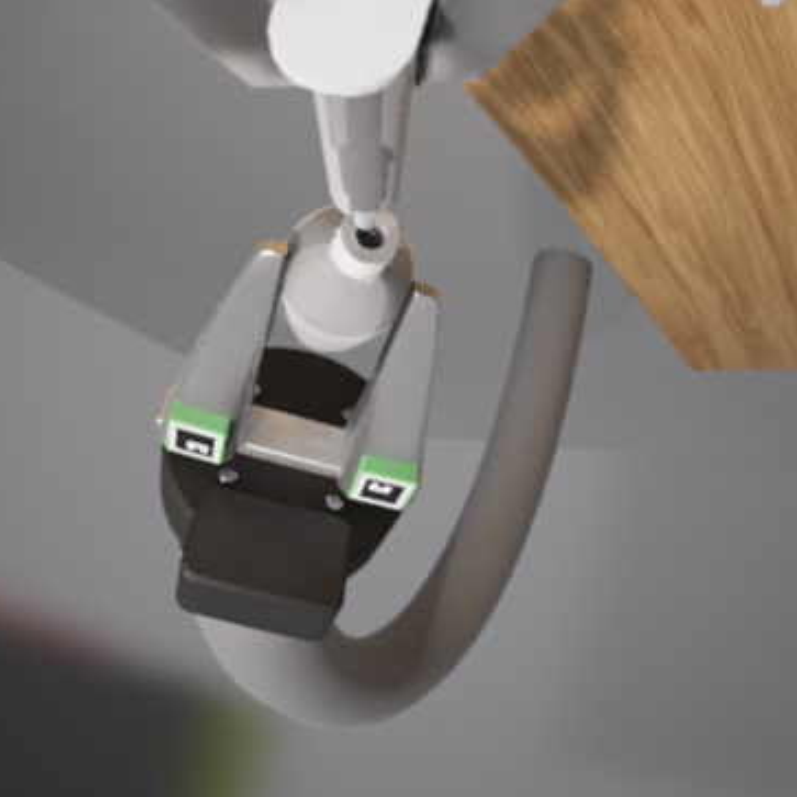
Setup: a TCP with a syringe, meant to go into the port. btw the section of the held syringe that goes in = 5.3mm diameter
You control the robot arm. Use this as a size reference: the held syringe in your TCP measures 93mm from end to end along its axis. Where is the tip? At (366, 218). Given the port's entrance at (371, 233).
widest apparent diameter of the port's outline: 32 px
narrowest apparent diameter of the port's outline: 31 px
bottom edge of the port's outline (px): (371, 249)
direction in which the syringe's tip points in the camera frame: [-0.04, 0.14, 0.99]
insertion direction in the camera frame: [-0.17, 0.09, 0.98]
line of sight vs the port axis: 15°
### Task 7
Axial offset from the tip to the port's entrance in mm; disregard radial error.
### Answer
Unclear from nearly end-on: probably 1 to 16 mm. A side view would help.
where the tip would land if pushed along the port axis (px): (362, 224)
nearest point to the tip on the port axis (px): (375, 228)
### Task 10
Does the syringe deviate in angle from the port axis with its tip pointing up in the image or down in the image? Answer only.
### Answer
down
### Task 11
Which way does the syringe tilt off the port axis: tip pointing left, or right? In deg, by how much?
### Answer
right, 8°
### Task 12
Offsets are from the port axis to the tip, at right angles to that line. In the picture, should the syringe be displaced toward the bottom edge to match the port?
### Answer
Yes
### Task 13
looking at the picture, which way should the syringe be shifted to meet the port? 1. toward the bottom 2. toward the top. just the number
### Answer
1
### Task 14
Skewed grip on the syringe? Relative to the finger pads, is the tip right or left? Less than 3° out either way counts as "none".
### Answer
none
